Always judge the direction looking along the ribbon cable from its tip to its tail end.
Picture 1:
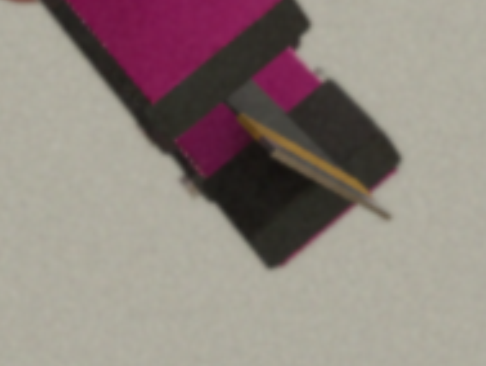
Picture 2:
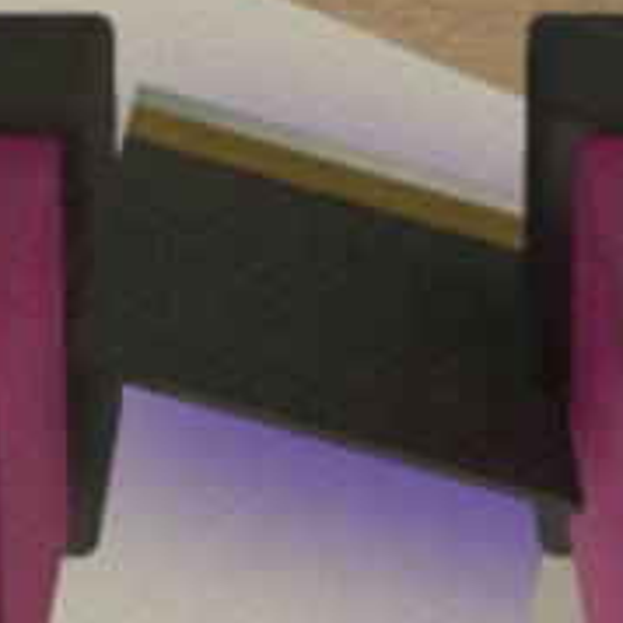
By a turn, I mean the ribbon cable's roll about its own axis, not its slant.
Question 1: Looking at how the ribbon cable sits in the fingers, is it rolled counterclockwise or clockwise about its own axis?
Counterclockwise

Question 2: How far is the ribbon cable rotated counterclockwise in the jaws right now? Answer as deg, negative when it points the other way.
17
